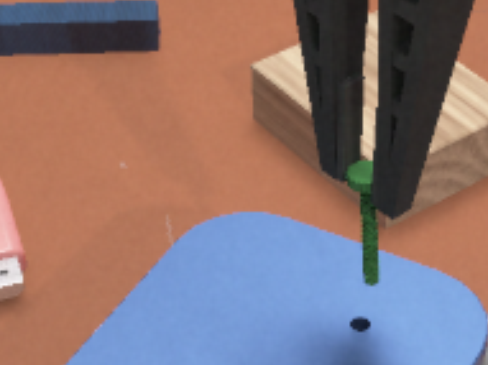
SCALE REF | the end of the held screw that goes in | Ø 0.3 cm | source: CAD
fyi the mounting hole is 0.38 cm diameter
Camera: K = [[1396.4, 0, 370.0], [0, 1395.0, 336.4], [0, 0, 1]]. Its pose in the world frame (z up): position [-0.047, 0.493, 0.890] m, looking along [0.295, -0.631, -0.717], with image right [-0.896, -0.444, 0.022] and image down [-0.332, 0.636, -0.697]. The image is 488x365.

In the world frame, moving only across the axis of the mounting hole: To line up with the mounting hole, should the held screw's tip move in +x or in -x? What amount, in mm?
+x, 1 mm
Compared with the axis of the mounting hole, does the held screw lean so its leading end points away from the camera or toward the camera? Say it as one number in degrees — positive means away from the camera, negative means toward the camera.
-5
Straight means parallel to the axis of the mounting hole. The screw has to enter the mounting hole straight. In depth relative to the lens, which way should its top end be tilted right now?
Toward the lens
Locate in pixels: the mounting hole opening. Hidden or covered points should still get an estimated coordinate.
[360, 324]
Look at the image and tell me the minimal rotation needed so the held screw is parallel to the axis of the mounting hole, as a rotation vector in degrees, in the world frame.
[-3, -5, 0]
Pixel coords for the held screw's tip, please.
[371, 281]
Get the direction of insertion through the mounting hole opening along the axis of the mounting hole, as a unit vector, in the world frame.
[0.00, 0.00, -1.00]
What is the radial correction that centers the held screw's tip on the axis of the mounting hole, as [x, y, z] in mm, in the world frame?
[1.1, 2.1, 0.0]
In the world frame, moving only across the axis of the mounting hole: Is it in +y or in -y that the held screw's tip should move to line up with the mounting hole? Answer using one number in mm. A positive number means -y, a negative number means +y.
-2
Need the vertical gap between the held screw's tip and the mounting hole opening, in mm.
10 mm
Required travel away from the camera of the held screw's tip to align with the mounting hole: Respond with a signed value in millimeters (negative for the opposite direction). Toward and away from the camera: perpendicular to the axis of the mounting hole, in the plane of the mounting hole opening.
-1
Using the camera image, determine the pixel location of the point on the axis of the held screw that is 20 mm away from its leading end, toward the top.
[367, 191]
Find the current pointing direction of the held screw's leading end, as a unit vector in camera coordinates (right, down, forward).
[0.03, 0.75, 0.66]
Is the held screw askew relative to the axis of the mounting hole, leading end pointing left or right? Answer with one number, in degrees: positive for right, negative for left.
3
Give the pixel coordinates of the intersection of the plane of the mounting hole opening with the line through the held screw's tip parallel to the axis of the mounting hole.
[370, 319]
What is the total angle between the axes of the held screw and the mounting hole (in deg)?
6 deg
